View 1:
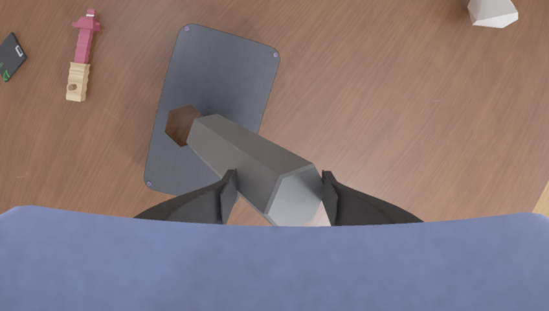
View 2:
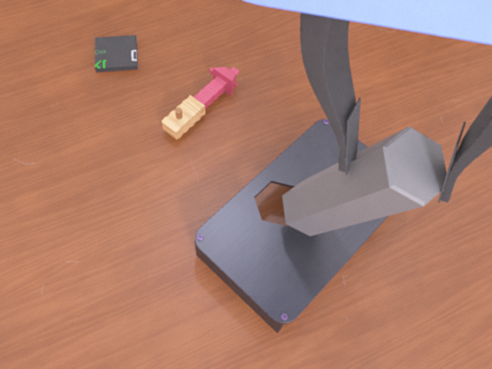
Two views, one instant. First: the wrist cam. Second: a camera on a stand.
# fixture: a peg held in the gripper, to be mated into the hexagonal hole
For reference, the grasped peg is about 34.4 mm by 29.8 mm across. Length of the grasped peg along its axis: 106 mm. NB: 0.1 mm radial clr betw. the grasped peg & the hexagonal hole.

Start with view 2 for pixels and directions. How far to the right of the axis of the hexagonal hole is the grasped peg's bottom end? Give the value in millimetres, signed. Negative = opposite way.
16.7
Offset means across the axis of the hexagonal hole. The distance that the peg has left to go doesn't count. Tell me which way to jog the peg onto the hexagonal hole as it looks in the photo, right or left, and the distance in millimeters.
Left, 16.7 millimeters
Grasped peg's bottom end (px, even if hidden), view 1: [207, 135]
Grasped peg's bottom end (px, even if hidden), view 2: [305, 208]
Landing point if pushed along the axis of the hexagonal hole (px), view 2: [300, 220]
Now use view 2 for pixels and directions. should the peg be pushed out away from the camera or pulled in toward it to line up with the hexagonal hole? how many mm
pushed out away from the camera, 7.4 mm
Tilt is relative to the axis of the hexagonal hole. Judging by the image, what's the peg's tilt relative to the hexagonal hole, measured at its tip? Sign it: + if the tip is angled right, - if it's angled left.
-20°
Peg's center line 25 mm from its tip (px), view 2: [324, 201]
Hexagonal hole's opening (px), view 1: [185, 125]
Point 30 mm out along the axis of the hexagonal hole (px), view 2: [284, 181]
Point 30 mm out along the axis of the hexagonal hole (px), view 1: [181, 133]
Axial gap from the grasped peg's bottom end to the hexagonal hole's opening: 18.1 mm
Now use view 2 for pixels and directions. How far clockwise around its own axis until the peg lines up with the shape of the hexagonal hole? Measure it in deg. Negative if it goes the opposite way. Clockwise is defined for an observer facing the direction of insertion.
-7
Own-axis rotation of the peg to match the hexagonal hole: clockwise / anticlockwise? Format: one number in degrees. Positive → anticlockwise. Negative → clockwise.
7
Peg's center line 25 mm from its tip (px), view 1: [221, 145]
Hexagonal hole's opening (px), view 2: [279, 203]
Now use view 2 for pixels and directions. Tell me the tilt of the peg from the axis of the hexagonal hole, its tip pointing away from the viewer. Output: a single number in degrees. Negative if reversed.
9
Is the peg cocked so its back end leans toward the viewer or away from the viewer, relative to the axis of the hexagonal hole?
Toward
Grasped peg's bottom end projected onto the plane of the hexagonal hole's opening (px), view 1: [208, 131]
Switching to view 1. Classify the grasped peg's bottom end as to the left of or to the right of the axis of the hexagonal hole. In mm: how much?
17.5 mm right
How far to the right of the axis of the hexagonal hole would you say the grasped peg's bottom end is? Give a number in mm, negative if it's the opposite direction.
17.5
